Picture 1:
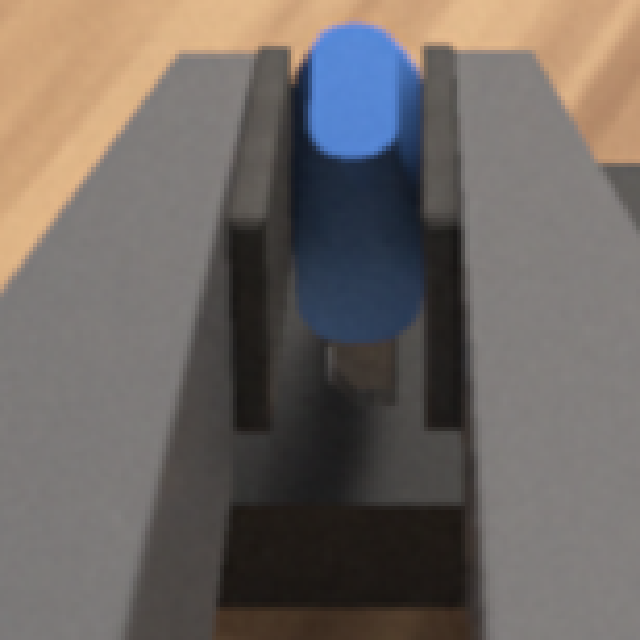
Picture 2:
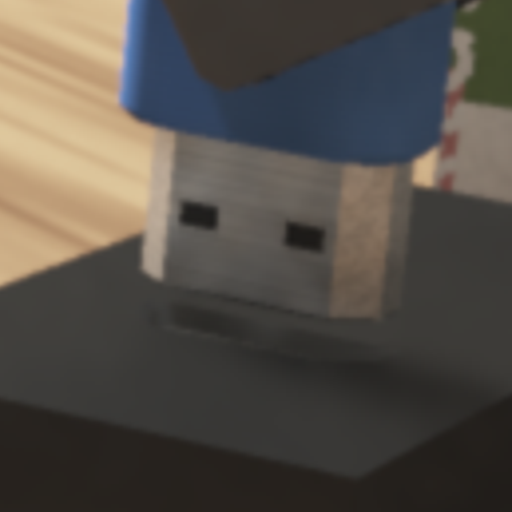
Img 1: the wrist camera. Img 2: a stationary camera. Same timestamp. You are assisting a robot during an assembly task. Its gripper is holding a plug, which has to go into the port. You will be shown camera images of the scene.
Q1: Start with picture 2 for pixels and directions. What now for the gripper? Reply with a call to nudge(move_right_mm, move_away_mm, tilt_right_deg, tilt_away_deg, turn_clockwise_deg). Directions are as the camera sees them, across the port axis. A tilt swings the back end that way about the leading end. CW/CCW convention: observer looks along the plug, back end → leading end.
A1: nudge(-0.2, 0.1, 0, 1, 0)
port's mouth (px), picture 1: (363, 322)
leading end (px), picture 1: (363, 310)
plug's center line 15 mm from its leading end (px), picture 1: (358, 196)
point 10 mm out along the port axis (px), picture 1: (362, 249)
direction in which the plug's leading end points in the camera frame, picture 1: [0.00, 0.60, 0.80]
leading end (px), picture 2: (262, 296)
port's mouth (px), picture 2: (255, 333)
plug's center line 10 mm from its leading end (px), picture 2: (280, 113)
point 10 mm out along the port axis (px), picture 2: (273, 151)
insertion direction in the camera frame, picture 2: [-0.12, 0.98, 0.19]
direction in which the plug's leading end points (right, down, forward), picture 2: [-0.11, 0.97, 0.19]
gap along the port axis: 2.1 mm
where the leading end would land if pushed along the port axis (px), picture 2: (258, 334)
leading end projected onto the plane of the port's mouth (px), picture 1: (363, 324)
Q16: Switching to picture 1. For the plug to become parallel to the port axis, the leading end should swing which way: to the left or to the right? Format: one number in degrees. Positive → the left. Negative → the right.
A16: 1
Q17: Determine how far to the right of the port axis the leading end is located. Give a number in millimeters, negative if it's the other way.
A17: 0.0
